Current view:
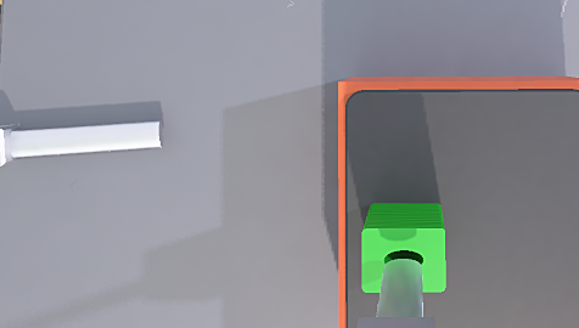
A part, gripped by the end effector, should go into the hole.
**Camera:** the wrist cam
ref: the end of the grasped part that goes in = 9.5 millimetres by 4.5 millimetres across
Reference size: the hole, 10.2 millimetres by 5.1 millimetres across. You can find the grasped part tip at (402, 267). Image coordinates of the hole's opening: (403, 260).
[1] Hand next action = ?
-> It's lined up and straight, so slide it straight in.
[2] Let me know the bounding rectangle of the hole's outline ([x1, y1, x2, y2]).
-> [384, 250, 423, 270]
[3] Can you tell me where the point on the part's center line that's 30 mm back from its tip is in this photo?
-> (400, 309)
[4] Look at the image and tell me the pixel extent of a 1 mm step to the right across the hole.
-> 3.9
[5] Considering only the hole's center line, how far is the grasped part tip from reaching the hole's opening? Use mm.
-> 6.8 mm
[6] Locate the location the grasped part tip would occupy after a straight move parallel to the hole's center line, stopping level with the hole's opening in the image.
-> (403, 260)
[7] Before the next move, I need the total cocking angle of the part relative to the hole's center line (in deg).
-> 0°
